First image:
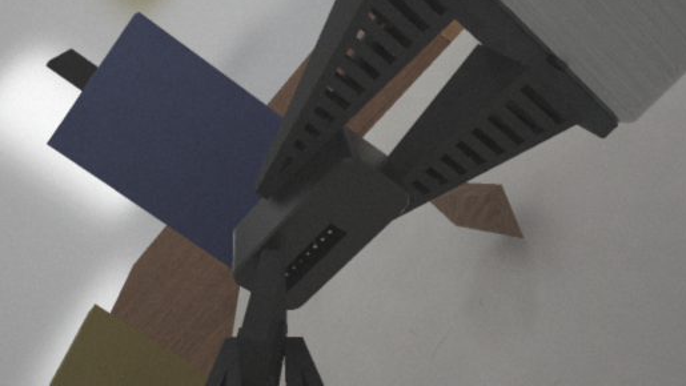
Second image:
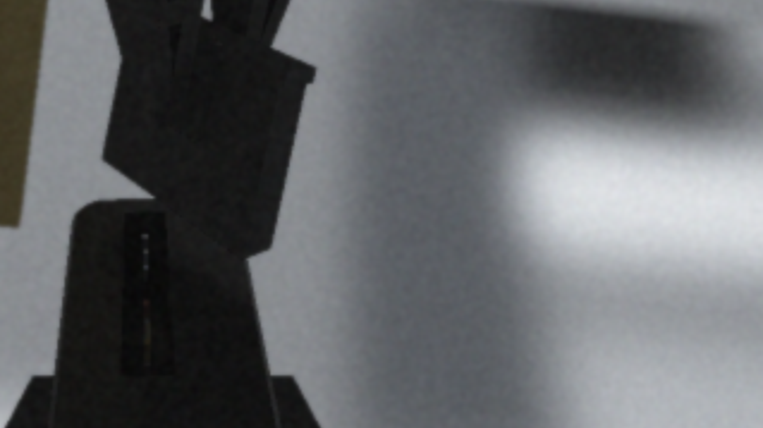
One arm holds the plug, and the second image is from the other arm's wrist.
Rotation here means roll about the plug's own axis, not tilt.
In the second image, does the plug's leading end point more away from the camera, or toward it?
Away
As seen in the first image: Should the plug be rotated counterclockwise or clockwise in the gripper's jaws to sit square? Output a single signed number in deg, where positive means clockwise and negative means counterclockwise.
2
